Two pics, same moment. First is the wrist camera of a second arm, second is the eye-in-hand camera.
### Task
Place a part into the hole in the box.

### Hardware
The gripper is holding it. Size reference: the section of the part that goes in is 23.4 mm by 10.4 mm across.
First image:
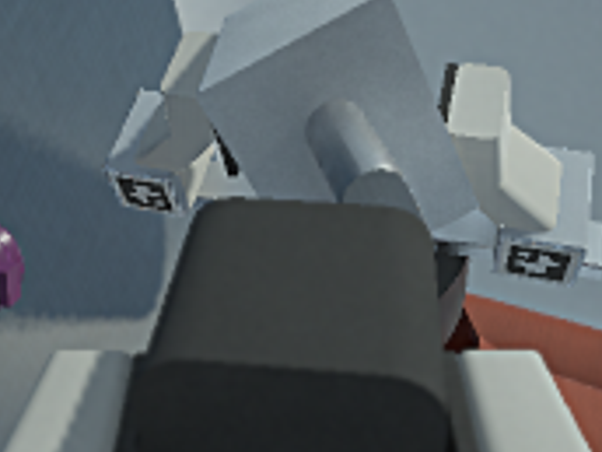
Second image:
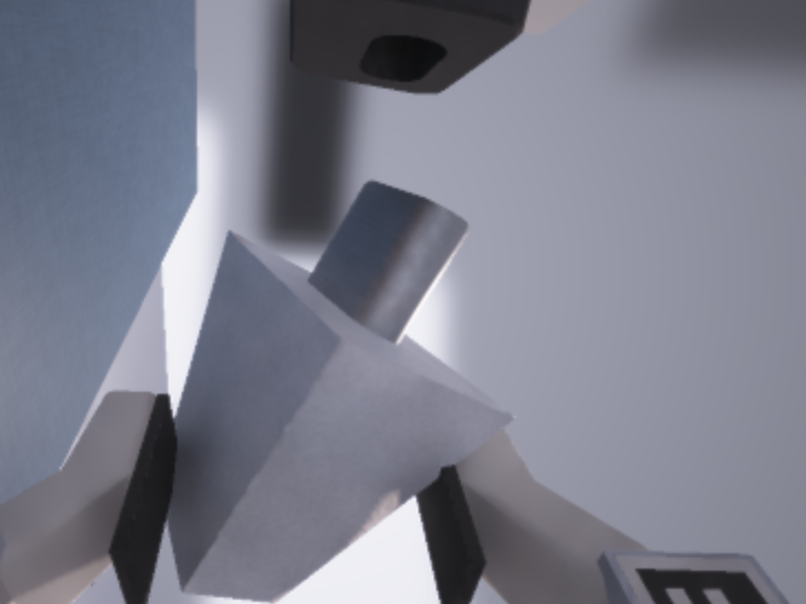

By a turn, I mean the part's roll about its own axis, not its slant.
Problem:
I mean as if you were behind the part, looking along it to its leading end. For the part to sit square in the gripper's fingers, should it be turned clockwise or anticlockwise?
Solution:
anticlockwise
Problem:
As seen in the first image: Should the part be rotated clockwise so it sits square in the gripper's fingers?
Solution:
yes
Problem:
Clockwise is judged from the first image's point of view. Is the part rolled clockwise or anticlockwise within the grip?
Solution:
anticlockwise
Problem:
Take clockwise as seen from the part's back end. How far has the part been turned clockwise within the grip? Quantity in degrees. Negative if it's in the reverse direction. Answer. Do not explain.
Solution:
25.6
